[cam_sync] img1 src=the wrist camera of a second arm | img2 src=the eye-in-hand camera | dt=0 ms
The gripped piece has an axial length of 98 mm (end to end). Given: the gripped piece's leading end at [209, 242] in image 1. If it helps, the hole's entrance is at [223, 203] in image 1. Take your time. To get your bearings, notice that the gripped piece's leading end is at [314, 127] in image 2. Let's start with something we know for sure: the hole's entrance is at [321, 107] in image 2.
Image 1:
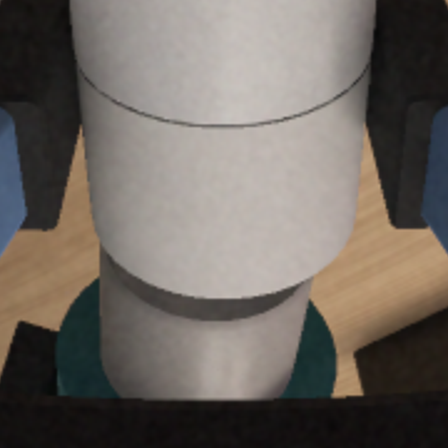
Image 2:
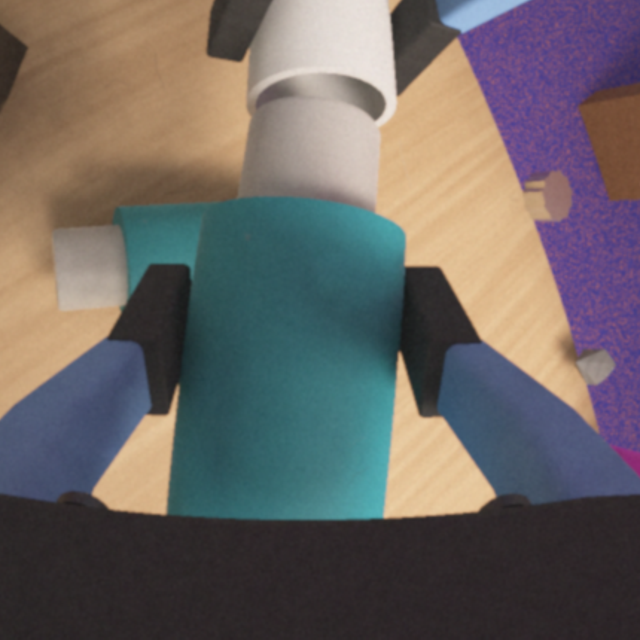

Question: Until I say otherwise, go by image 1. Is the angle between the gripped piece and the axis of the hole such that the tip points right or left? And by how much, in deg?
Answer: right, 5.0 degrees

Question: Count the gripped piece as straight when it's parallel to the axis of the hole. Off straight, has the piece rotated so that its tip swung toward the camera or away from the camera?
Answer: Toward the camera

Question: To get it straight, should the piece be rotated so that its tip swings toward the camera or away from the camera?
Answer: Away from the camera

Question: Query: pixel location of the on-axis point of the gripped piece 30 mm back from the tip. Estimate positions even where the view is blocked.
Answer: [194, 375]

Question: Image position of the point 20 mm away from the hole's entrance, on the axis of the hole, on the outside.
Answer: [224, 307]

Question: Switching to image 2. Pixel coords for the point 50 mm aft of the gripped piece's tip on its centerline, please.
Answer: [290, 363]

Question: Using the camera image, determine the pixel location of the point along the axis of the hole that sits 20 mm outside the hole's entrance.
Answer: [321, 191]

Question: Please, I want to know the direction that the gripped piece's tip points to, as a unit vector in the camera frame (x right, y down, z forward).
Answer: [0.10, -0.96, 0.27]

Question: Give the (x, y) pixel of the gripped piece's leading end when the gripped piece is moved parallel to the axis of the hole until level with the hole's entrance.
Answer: [314, 103]

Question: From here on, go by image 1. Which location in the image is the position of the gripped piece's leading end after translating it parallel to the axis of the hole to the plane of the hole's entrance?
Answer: [208, 208]

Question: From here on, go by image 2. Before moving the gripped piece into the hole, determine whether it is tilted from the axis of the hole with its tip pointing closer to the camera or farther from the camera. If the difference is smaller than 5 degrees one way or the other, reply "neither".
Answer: neither

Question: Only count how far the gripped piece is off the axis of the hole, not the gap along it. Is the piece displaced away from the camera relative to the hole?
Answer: No

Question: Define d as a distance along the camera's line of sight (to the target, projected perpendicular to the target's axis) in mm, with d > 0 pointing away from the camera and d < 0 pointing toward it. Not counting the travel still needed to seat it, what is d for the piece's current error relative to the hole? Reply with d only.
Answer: -1.7
